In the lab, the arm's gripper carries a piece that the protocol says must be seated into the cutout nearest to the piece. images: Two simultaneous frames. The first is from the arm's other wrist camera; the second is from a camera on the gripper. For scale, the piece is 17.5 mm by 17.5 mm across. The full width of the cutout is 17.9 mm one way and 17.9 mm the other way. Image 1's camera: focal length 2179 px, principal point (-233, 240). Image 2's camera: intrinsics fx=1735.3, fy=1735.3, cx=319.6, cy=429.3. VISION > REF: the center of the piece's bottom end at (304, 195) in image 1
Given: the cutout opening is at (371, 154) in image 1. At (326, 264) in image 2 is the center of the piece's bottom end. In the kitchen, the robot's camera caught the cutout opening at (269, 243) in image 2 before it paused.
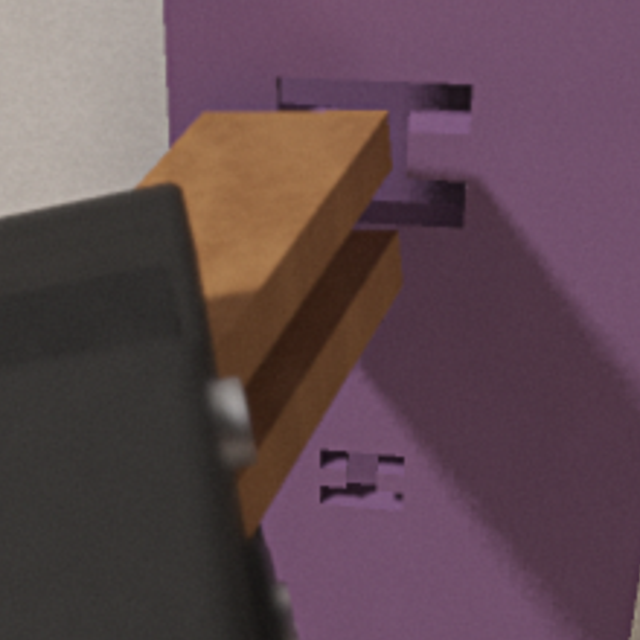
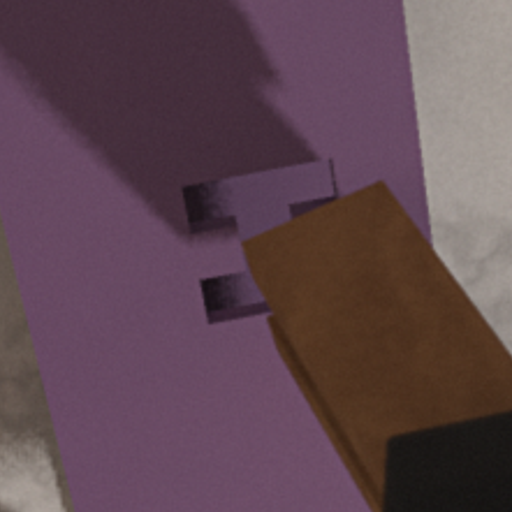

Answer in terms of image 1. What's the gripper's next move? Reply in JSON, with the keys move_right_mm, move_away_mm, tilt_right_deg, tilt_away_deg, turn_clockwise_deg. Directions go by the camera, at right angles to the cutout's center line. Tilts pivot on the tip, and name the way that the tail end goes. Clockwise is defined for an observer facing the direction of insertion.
{"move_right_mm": 5.7, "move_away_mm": 0.4, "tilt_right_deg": 13, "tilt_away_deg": 16, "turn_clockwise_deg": 9}
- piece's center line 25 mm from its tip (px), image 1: (221, 307)
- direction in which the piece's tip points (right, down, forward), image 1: [0.48, -0.40, 0.78]
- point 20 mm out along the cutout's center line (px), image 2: (290, 310)
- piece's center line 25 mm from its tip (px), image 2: (414, 399)
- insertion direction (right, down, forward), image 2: [-0.14, -0.46, 0.88]
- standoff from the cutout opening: 8 mm
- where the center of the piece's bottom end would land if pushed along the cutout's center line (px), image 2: (316, 240)
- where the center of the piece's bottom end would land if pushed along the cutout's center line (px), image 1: (311, 144)
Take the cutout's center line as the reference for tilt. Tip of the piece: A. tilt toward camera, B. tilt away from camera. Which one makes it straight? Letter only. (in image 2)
B
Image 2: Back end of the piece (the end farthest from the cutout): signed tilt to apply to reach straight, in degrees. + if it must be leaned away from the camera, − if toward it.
-18°
